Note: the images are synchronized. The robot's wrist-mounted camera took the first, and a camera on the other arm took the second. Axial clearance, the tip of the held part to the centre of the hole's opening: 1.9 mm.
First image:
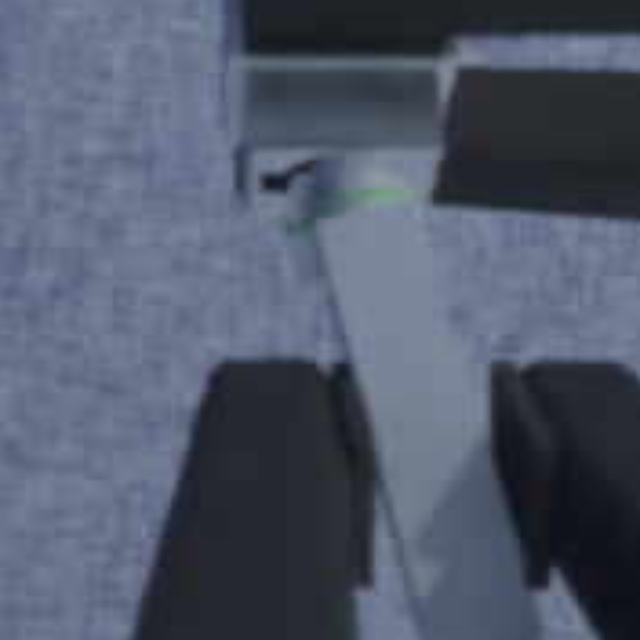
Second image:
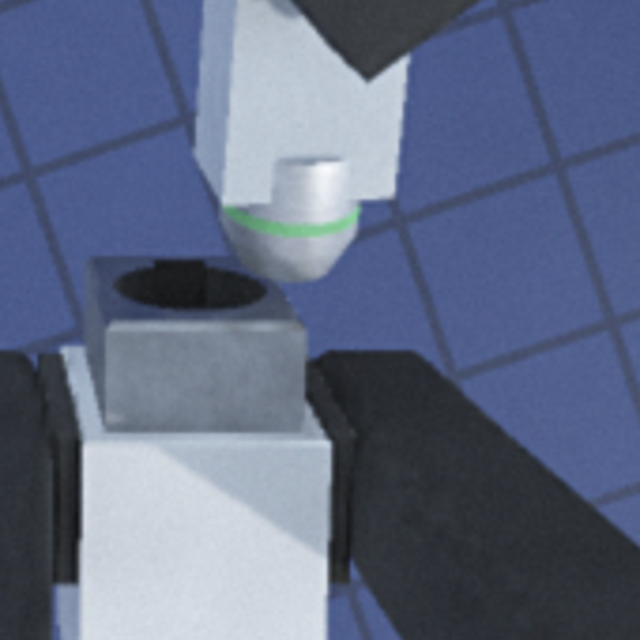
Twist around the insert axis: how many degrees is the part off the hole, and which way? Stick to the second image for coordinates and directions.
7°, counterclockwise
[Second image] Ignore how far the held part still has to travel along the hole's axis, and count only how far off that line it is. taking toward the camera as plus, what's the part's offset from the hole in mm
-1.2 mm
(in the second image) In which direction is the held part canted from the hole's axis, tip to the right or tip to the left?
left
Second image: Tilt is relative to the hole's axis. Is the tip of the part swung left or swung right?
It's swung left.
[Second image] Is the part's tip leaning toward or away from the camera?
It's leaning away from the camera.
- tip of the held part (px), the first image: [345, 168]
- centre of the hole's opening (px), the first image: [340, 182]
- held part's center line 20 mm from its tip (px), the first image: [413, 408]
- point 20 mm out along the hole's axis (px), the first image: [352, 418]
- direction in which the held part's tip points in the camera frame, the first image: [-0.19, -0.82, 0.53]
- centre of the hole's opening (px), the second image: [189, 287]
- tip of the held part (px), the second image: [284, 260]
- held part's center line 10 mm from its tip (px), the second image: [296, 124]
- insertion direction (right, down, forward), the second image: [0.00, 0.99, 0.16]
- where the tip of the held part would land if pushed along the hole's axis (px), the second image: [283, 286]
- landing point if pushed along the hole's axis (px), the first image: [344, 147]
